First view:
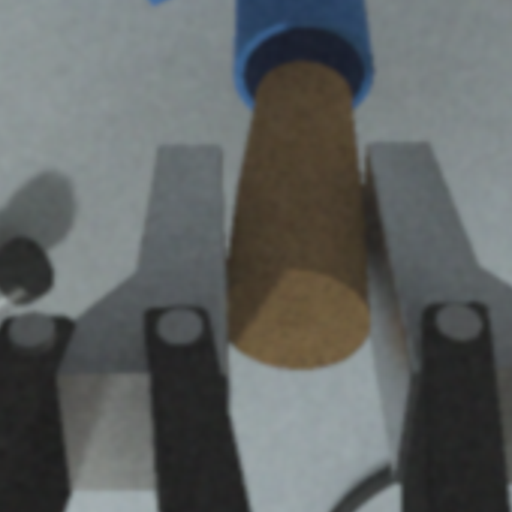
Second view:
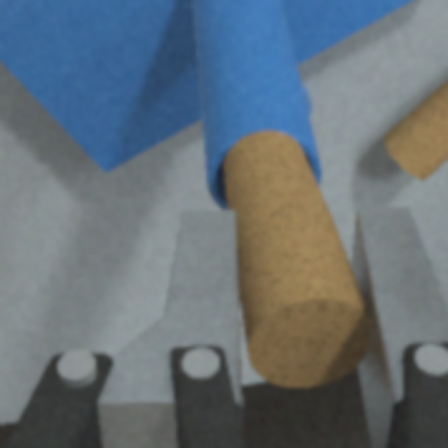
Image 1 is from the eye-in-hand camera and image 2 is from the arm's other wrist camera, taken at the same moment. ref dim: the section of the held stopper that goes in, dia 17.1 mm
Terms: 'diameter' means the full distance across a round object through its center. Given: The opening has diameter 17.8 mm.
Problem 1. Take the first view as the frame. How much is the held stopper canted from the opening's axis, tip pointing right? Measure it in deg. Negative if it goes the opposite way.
3
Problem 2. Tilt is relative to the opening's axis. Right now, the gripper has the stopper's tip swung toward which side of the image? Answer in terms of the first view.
Right
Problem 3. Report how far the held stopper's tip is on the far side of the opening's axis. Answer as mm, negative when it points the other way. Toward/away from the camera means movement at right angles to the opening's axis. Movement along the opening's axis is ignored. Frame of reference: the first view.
4.0
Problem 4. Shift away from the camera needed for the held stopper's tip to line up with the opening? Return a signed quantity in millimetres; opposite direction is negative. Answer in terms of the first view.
-4.0
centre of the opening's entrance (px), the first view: [303, 75]
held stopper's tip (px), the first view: [303, 99]
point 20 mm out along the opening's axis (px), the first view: [308, 169]
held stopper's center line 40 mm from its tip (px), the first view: [294, 311]
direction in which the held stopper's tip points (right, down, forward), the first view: [0.09, -0.59, 0.81]
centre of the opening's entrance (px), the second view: [264, 178]
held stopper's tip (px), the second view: [264, 163]
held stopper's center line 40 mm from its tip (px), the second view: [309, 336]
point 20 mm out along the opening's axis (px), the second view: [276, 257]
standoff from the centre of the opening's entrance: 0.6 mm
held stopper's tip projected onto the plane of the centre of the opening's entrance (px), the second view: [263, 161]
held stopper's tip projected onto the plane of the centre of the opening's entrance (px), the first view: [303, 97]
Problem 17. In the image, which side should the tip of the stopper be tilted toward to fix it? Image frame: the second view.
Right
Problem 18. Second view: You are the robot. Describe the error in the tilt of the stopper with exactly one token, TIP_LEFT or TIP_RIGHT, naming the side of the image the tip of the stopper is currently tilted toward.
TIP_LEFT
